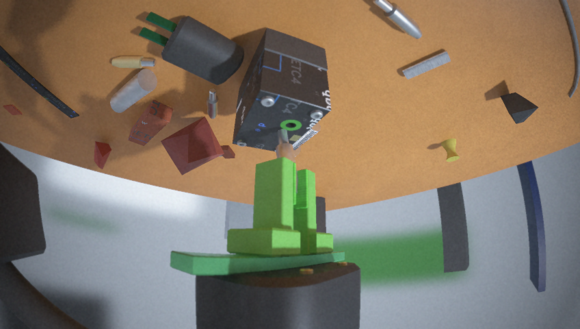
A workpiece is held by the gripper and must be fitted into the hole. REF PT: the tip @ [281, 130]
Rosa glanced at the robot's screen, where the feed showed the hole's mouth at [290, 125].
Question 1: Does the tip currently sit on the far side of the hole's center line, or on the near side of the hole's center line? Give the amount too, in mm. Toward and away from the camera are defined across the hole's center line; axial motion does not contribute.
Far side, 3.8 mm
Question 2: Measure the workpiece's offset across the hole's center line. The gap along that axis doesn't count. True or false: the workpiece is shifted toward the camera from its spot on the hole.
False
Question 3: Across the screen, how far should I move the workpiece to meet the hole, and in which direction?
5.0 mm to the right
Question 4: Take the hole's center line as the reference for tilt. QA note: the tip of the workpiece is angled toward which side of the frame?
Left
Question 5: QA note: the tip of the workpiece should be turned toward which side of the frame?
Right
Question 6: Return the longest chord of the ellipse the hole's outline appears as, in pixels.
11 px
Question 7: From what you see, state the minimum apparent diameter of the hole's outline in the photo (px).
5 px
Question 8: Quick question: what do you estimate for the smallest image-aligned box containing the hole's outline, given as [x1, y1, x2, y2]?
[285, 122, 296, 127]
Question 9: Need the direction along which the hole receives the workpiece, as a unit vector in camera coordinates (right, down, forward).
[0.01, -0.94, 0.35]
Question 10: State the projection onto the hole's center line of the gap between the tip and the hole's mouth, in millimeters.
1.4 mm
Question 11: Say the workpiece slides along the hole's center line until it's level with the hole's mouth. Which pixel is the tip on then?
[281, 128]
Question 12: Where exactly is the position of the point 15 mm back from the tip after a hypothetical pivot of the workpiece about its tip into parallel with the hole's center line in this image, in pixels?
[281, 155]
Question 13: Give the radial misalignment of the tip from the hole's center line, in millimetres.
6.3 mm
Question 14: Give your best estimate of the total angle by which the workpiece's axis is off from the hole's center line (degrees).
9 deg
